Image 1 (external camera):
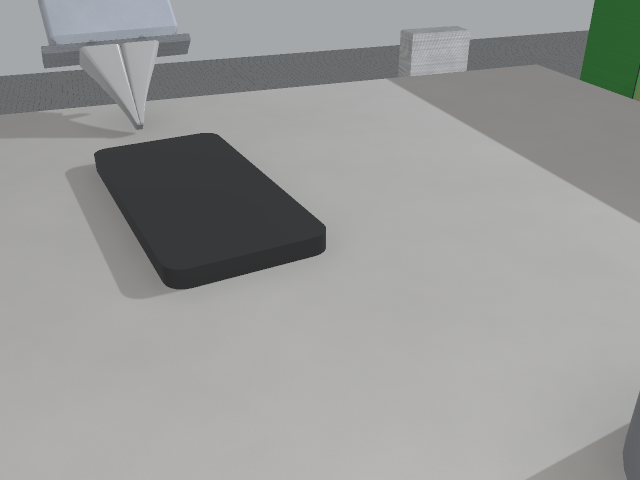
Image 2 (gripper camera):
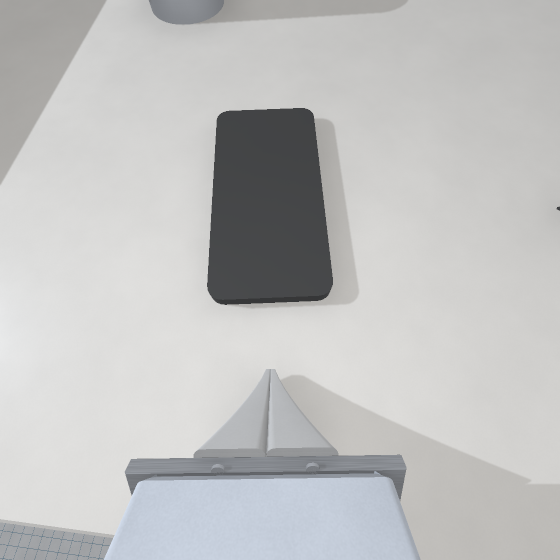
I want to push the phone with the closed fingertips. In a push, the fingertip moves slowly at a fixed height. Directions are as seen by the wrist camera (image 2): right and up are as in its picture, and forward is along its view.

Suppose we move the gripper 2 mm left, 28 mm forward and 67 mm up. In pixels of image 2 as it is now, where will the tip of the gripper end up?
(269, 258)

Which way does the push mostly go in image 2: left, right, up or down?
up

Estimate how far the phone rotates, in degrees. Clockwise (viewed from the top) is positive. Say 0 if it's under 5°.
0

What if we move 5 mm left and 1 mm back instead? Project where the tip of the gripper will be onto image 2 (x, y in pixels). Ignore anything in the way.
(262, 375)
